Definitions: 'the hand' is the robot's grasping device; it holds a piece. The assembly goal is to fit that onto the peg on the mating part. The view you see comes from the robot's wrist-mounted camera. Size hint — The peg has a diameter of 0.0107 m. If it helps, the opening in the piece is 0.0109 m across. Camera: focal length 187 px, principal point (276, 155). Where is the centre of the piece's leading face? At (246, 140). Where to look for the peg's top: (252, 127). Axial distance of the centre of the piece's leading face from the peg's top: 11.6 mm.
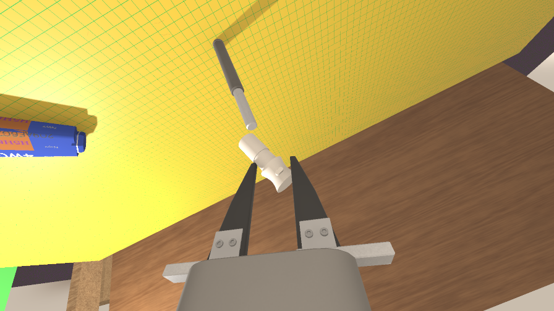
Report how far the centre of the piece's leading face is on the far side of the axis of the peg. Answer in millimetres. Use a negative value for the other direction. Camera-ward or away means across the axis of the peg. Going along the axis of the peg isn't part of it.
1
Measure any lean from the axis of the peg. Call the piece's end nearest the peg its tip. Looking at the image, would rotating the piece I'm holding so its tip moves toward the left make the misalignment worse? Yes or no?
Yes
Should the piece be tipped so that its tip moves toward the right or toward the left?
Its tip should move toward the right.
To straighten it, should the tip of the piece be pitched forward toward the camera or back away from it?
The tip should be pitched back away from the camera.
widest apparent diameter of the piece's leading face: 19 px
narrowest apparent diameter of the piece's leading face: 10 px
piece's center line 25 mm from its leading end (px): (263, 158)
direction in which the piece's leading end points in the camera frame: [-0.67, -0.64, 0.38]
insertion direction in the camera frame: [-0.36, -0.79, 0.49]
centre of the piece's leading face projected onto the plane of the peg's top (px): (243, 131)
